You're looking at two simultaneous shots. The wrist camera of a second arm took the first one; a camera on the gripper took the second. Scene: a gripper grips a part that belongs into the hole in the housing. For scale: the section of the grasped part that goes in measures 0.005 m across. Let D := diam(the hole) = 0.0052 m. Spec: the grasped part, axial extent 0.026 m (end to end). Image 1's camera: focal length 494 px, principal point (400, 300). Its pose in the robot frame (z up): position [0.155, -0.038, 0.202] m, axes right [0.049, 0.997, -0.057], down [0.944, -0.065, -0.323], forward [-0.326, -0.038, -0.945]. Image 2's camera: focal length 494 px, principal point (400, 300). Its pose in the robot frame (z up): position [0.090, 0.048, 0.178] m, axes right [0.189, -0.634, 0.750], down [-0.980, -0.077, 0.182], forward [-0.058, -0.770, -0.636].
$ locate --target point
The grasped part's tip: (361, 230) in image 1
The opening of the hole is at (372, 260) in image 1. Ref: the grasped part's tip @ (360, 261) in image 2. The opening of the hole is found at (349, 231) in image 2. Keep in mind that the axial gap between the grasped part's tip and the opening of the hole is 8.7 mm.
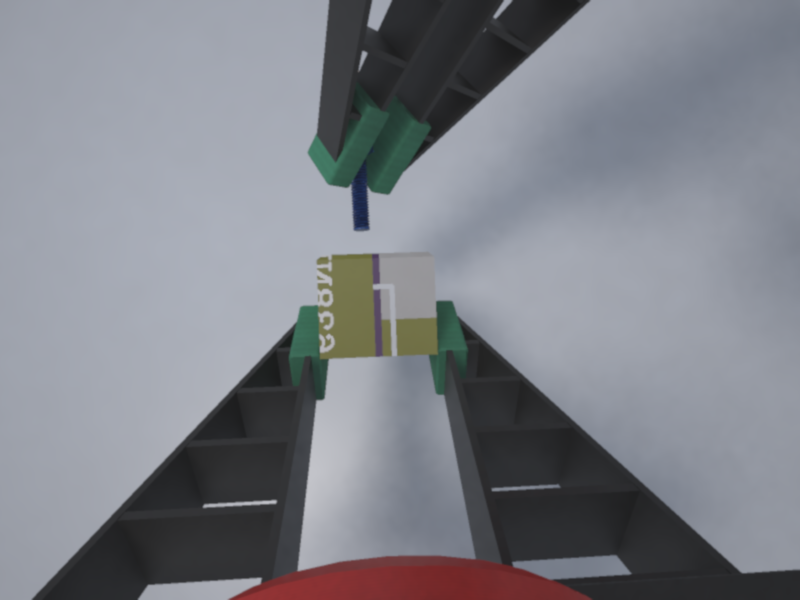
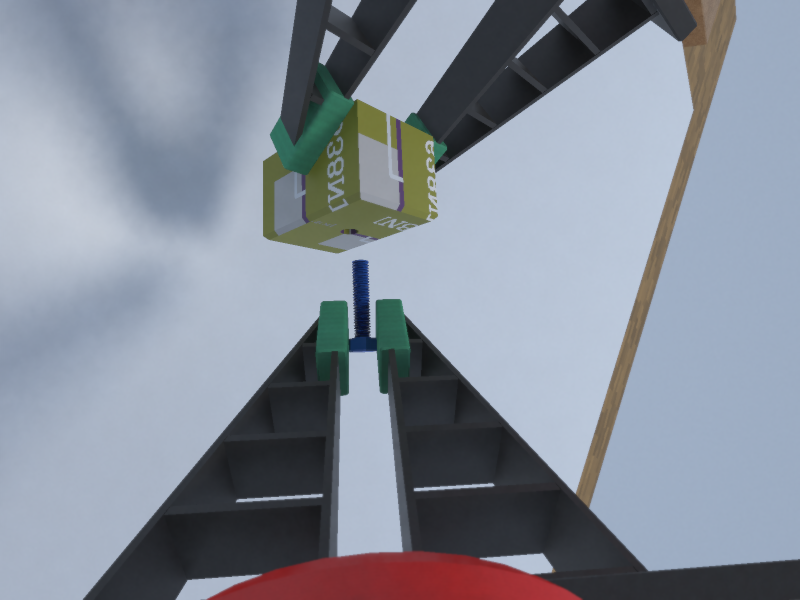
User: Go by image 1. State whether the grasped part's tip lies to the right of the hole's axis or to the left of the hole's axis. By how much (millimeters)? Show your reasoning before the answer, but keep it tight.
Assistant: Leading end at (361, 230), hole at (372, 260)
Gap along the axis ≈ 8.7 mm
Pushed straight in, it lands at (362, 260)
Its miss has a component of 9.6 px left
Scale that way ≈ 3.5 px/mm
Offset = 9.6 / 3.5 = 2.7 mm
=> 2.7 mm left
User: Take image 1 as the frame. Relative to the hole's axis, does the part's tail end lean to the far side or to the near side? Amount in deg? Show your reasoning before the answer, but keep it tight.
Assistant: Leading end at (361, 230)
10 mm back along its center line: (359, 195)
If it were straight, that would be at (360, 195)
The difference has a component of 0.2 px to the far side
At about 0.76 px/mm, that's 0.2 / 0.76 = 0.3 mm
Its tail end leans asin(0.3 / 10) = 2° that way, so its leading end points to the near side
=> 2° to the far side
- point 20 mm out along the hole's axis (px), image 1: (369, 191)
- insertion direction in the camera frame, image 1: [0.04, 1.00, 0.00]
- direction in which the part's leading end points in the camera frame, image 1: [0.05, 1.00, -0.02]
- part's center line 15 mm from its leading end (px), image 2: (361, 313)
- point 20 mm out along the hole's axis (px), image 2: (351, 299)
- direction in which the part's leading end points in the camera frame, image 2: [-0.04, -0.99, 0.15]
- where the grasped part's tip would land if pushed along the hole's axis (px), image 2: (359, 232)
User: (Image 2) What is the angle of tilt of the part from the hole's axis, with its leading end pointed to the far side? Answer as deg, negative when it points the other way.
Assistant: -2
